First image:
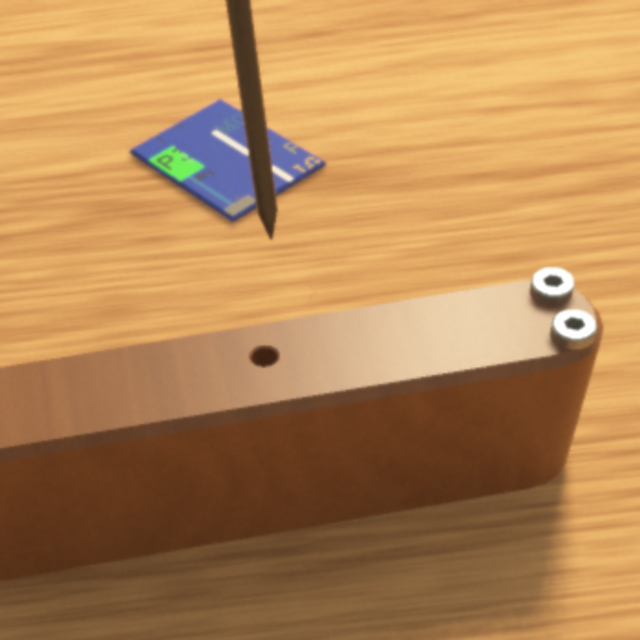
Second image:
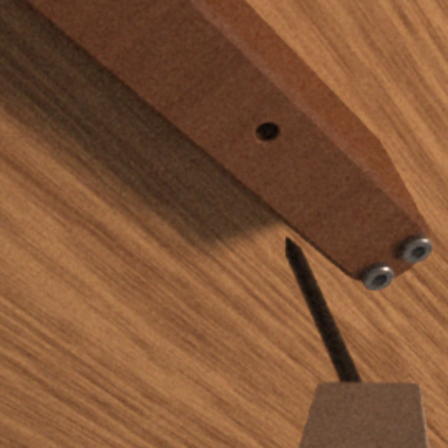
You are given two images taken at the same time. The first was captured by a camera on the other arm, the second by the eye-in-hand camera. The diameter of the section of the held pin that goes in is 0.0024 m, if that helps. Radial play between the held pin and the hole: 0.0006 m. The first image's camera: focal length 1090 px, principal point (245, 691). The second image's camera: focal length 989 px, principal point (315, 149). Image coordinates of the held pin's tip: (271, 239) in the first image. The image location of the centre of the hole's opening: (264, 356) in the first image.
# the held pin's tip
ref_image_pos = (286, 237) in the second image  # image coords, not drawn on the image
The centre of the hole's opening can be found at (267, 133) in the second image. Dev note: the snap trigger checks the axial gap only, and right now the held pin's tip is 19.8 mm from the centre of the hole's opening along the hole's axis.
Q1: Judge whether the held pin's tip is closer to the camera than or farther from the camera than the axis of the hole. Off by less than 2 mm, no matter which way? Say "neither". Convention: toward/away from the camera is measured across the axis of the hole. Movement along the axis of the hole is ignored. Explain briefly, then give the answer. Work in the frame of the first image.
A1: The first image: tip at (271, 239), hole at (264, 356)
The second image: tip at (286, 237), hole at (267, 133)
Let g be the gap along the axis, d the offset away from the first image's camera, and s the offset to the right in the first image
s ≈ 1.4 mm
In the first image it looks 12.6 mm out along the axis: 0.74 g + 0.67 d = 12.6
In the second image it looks -2.9 mm across the axis (right is positive): 0.98 d + 0.18 s = -2.9
Solving: g = 19.9 mm, d = -3.2 mm
So: closer
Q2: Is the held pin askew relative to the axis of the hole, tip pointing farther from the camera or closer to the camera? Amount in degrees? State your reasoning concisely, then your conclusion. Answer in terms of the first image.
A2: Tip at (271, 239)
20 mm back along its center line: (245, 57)
If it were straight, that would be at (264, 60)
The difference has a component of 6.0 px farther from the camera
At about 5.71 px/mm, that's 6.0 / 5.71 = 1.1 mm
Its rear end leans asin(1.1 / 20) = 3° that way, so its tip points closer to the camera
So: 3° closer
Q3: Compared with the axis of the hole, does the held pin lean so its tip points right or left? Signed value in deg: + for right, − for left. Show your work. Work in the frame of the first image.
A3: Tip at (271, 239)
20 mm back along its center line: (245, 57)
If it were straight, that would be at (264, 60)
The difference has a component of 18.8 px left
At about 10.24 px/mm, that's 18.8 / 10.24 = 1.8 mm
Its rear end leans asin(1.8 / 20) = 5° that way, so its tip points right
So: 5
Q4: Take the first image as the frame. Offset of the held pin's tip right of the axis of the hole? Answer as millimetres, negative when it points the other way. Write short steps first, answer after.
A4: Tip at (271, 239), hole at (264, 356)
Gap along the axis ≈ 19.8 mm
Pushed straight in, it lands at (276, 373)
Its miss has a component of 11.1 px right
Scale that way ≈ 7.73 px/mm
Offset = 11.1 / 7.73 = 1.4 mm
So: 1.4
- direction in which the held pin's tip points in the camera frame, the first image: [0.14, 0.55, 0.82]
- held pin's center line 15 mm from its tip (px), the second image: (318, 308)
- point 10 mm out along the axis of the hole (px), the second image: (284, 174)
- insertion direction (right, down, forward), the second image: [-0.28, -0.60, 0.75]
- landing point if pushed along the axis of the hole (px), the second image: (252, 149)
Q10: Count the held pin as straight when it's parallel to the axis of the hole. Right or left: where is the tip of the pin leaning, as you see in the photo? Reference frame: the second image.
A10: left
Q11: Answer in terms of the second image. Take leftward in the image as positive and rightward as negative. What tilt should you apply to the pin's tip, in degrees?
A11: -2°
